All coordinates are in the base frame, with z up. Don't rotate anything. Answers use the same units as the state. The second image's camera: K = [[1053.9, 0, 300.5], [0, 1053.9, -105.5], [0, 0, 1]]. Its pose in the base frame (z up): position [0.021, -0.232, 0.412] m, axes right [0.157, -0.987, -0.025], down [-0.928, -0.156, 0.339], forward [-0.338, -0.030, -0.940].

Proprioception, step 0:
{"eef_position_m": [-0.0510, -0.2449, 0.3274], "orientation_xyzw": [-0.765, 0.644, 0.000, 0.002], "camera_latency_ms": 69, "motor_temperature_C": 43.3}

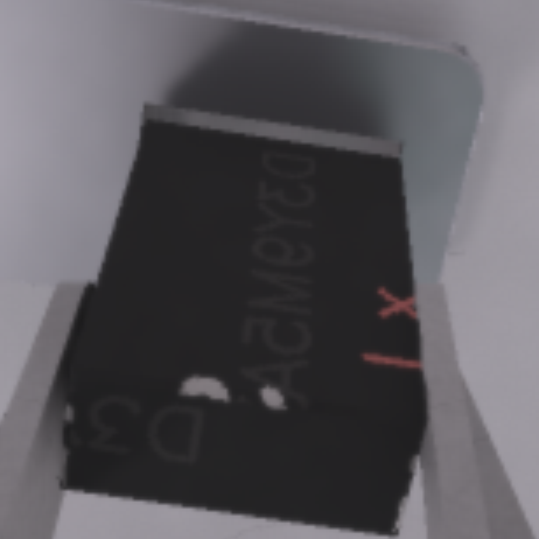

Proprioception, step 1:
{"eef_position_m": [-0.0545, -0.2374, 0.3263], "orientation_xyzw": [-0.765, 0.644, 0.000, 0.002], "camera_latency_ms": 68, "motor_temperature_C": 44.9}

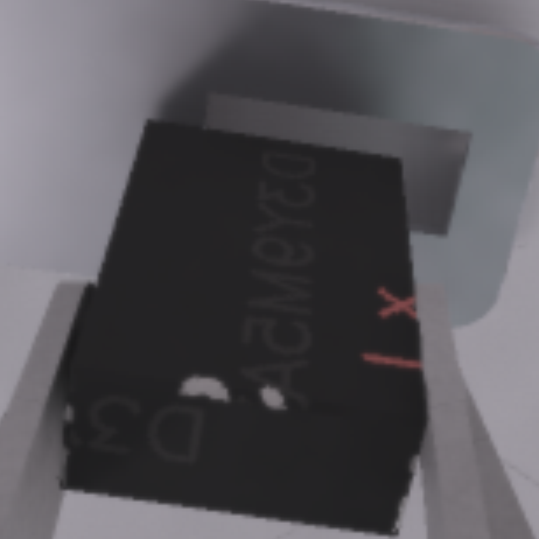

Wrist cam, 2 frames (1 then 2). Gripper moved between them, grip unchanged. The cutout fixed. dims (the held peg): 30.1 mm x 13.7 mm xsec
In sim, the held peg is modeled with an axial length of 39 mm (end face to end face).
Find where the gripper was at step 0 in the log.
[-0.0510, -0.2449, 0.3274]

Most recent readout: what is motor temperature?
44.9 C

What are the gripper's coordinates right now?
[-0.0545, -0.2374, 0.3263]
